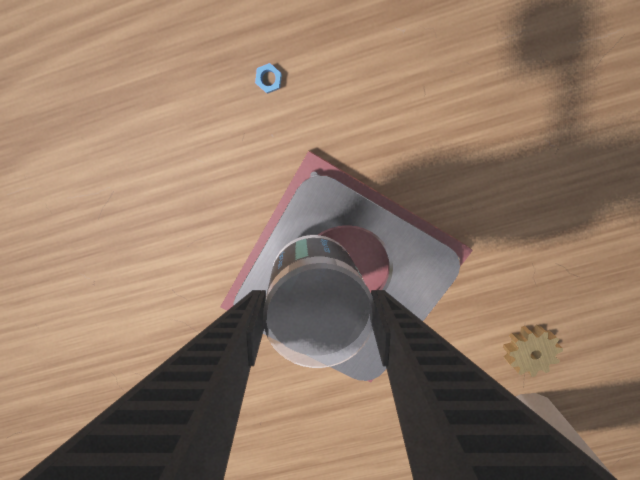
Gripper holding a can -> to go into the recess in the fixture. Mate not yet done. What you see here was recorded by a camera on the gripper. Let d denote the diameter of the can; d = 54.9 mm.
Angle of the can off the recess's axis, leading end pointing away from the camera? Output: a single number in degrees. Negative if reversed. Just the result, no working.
5

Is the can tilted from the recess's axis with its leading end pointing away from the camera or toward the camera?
Away

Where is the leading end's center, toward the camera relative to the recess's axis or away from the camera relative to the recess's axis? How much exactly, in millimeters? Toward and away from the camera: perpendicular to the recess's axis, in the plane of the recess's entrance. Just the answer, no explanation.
7.7 mm toward

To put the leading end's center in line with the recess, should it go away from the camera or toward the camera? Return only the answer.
Away

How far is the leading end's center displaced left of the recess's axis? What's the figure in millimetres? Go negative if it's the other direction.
23.0

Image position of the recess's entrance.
[345, 270]

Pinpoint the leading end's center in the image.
[313, 274]

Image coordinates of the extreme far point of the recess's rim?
[348, 309]

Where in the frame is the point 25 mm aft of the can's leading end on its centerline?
[315, 288]

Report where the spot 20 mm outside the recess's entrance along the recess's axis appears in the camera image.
[348, 282]

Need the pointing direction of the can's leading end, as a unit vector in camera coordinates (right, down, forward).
[-0.07, -0.20, 0.98]

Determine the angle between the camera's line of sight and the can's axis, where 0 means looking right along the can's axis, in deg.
19

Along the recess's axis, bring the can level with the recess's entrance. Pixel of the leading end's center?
[313, 263]

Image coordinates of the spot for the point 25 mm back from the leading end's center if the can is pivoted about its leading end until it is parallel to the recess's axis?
[312, 291]
